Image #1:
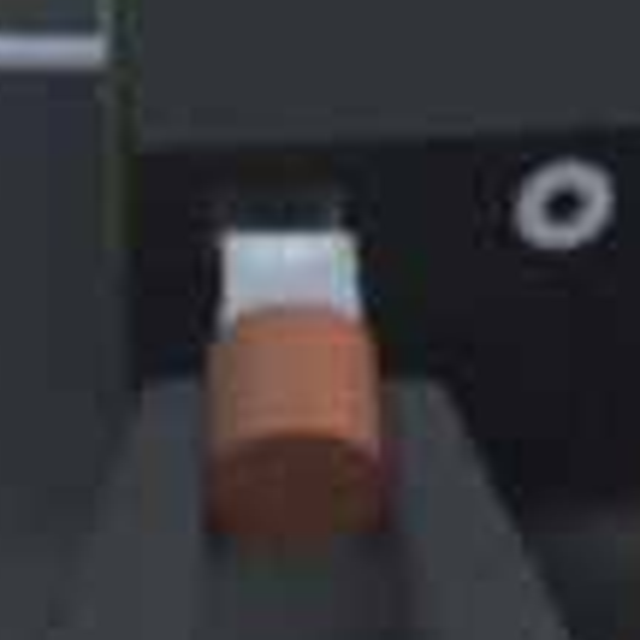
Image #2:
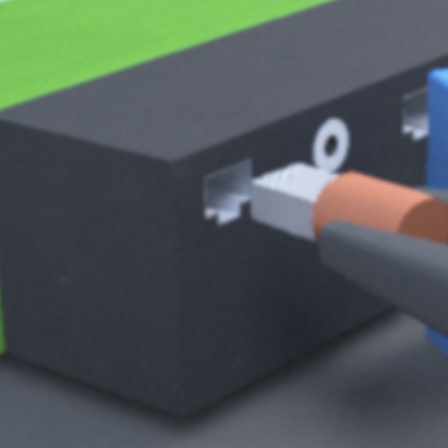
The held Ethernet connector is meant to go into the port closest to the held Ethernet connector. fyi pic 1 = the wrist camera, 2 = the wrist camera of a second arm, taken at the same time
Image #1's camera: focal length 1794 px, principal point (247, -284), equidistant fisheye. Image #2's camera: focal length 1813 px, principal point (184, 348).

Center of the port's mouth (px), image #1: (277, 221)
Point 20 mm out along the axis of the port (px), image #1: (303, 335)
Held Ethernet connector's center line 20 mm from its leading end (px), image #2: (361, 217)
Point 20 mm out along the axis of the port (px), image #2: (318, 211)
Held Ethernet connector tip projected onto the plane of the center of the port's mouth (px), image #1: (274, 204)
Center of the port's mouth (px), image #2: (228, 188)
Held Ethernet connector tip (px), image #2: (274, 190)
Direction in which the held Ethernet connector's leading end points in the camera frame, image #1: [0.00, -0.26, 0.96]
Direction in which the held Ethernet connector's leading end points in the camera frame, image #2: [-0.67, -0.28, 0.69]
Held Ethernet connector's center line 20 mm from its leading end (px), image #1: (292, 390)
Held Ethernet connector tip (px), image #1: (287, 263)
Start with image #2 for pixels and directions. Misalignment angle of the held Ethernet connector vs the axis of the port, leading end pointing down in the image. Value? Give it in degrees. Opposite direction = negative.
-3
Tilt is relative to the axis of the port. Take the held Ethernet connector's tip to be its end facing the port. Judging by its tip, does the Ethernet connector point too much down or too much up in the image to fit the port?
up
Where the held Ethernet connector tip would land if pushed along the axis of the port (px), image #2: (226, 178)
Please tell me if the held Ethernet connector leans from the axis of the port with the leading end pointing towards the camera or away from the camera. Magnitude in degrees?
5 degrees away
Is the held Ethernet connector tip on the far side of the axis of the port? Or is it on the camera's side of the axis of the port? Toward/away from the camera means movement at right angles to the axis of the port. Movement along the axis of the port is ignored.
Camera's side
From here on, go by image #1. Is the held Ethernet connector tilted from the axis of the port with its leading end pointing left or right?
Right
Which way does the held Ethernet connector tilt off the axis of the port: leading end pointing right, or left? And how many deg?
6 degrees right
